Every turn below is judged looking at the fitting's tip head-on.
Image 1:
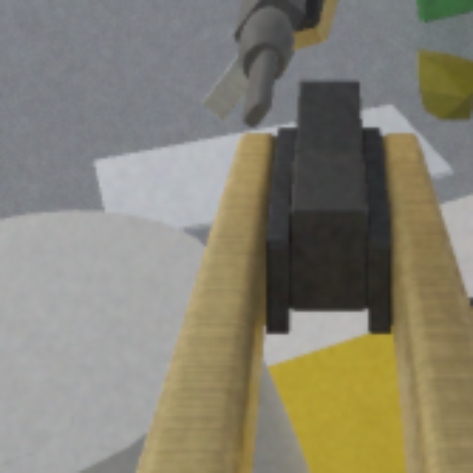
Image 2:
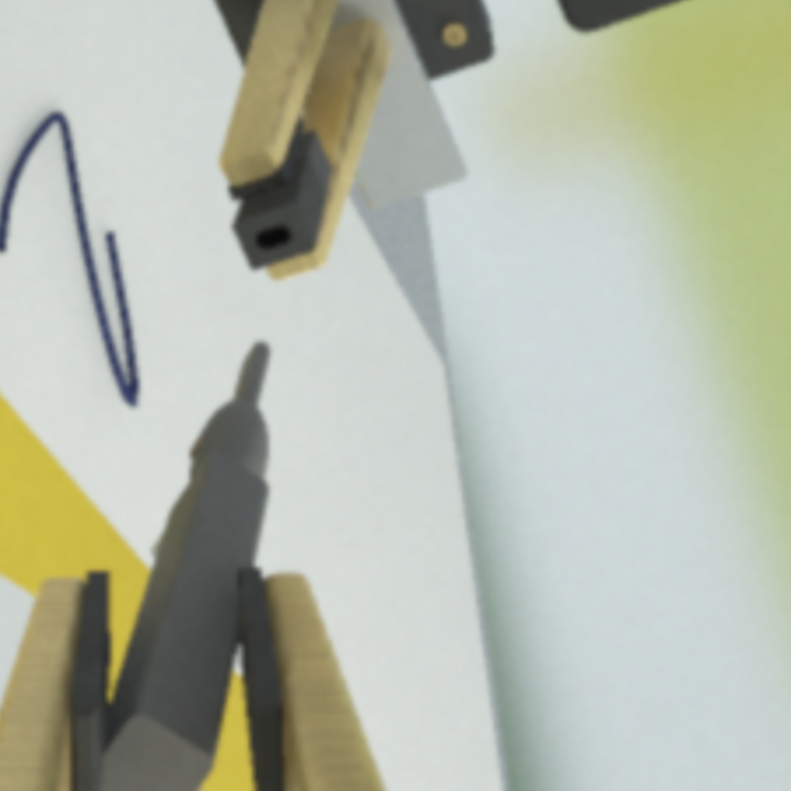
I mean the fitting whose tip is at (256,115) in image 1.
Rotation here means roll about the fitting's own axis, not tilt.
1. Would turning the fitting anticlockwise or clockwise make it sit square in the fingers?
clockwise

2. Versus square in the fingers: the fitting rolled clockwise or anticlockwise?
anticlockwise

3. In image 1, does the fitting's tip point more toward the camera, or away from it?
toward
